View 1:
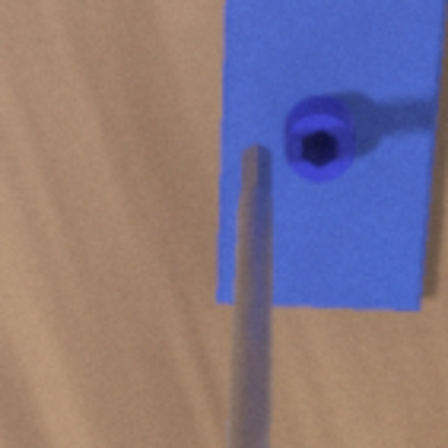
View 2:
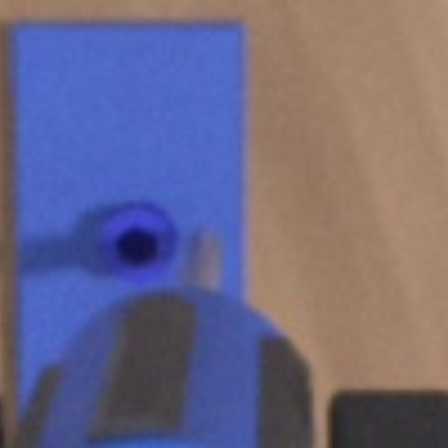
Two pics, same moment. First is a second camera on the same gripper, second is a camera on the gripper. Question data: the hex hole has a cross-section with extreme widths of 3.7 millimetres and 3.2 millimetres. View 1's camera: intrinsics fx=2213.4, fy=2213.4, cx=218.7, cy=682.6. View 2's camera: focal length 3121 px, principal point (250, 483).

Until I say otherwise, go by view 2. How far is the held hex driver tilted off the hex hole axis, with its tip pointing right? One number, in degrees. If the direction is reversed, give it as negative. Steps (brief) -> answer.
Tip at (203, 244)
50 mm back along its center line: (186, 367)
If it were straight, that would be at (192, 366)
The difference has a component of 5.4 px left
At about 15.16 px/mm, that's 5.4 / 15.16 = 0.4 mm
Its back end leans asin(0.4 / 50) = 0° that way
Final answer: 0
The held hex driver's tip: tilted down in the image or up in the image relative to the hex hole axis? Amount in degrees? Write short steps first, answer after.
Tip at (203, 244)
50 mm back along its center line: (186, 367)
If it were straight, that would be at (192, 366)
The difference has a component of 0.9 px down in the image
At about 14.87 px/mm, that's 0.9 / 14.87 = 0.1 mm
Its back end leans asin(0.1 / 50) = 0° that way
Final answer: 0°
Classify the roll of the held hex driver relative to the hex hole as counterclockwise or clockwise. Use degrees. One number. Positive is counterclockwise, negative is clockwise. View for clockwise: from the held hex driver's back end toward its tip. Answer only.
0
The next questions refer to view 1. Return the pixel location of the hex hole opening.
(320, 148)
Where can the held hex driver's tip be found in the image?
(257, 158)
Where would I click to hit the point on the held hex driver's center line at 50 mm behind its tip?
(248, 442)
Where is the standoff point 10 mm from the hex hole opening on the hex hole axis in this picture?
(320, 195)
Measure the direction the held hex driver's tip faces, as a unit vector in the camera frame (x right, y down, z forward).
[0.03, -0.58, 0.81]
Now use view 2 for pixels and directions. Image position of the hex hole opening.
(136, 246)
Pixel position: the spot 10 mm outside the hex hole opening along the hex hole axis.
(132, 267)
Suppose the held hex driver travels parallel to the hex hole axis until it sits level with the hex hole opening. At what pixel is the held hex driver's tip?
(203, 241)
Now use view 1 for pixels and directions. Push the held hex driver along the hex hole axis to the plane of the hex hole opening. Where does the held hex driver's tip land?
(257, 151)
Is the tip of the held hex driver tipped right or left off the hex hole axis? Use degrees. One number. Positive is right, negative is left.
0
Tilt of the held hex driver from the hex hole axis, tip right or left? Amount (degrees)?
0°
